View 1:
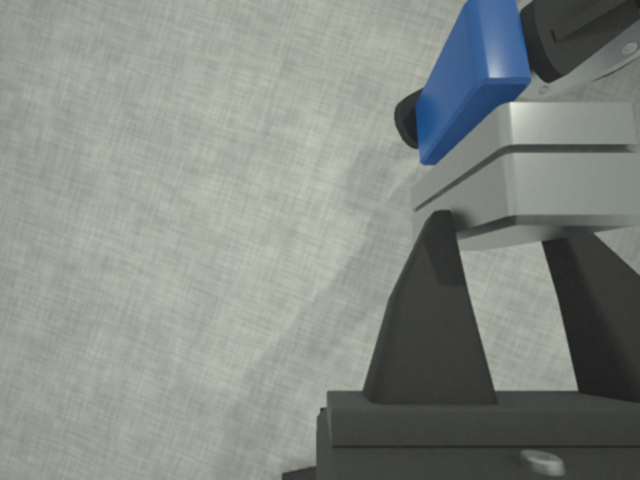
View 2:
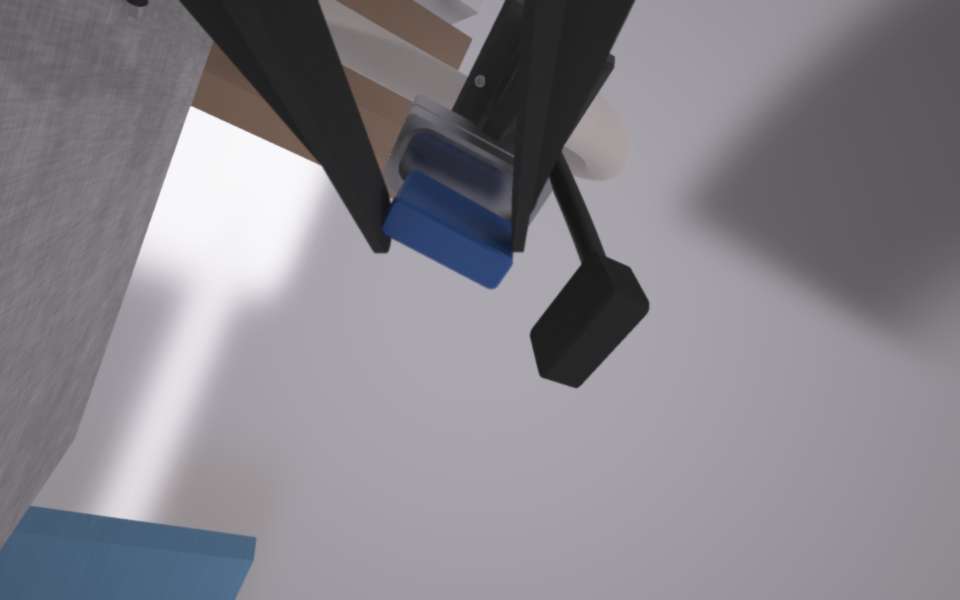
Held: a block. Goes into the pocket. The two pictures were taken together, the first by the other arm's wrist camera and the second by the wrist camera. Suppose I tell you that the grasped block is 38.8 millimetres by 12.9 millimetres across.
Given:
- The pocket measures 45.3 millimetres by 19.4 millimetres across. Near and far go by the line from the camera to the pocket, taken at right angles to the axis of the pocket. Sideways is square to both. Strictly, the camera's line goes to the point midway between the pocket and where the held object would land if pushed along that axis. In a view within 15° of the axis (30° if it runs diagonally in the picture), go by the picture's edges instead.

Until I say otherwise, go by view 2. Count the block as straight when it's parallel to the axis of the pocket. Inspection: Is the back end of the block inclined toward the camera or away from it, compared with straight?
The back end is inclined 2° toward the camera.

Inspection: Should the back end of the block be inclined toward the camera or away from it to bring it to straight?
The back end should be inclined 2° away from the camera.

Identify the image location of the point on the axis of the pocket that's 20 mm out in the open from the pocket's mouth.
(463, 212)

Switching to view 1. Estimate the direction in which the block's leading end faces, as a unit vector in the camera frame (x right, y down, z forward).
[-0.01, 0.98, -0.21]

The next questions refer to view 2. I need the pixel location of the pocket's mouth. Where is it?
(465, 185)

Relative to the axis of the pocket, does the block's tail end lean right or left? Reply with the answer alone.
Left

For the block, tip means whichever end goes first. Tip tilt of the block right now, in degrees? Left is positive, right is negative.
-5°

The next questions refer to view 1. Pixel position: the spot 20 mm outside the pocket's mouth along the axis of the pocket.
(480, 97)

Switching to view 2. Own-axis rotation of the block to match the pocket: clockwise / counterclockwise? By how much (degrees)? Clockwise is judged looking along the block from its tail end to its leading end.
1 degree counterclockwise

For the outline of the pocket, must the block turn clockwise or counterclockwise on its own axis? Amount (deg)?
1 degree counterclockwise

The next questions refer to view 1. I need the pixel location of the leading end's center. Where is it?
(463, 134)

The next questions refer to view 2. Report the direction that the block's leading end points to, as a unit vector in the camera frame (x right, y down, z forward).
[0.09, -0.54, 0.84]

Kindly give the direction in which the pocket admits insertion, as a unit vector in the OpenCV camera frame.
[0.01, -0.59, 0.81]

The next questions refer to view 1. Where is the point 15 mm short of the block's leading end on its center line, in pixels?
(458, 90)

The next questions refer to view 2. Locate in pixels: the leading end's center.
(457, 212)

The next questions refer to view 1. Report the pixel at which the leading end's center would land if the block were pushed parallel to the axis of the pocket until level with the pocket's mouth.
(465, 160)

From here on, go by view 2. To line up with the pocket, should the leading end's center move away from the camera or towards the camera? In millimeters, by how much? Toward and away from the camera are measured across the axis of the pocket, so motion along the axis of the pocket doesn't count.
5.9 mm towards

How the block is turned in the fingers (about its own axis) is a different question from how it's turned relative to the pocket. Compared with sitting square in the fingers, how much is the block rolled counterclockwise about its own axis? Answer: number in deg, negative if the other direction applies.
-30

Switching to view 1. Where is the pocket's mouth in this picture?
(485, 161)

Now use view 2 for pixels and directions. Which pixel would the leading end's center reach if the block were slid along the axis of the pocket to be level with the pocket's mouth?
(458, 201)

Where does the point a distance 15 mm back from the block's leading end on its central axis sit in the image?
(451, 231)

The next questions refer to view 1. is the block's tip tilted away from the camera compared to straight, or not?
no

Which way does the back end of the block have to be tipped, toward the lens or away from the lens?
Toward the lens

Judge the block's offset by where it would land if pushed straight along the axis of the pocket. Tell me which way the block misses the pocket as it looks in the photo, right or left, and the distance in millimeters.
Left, 5.1 millimeters

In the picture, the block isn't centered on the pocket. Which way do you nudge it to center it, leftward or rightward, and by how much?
Rightward, 5.1 mm
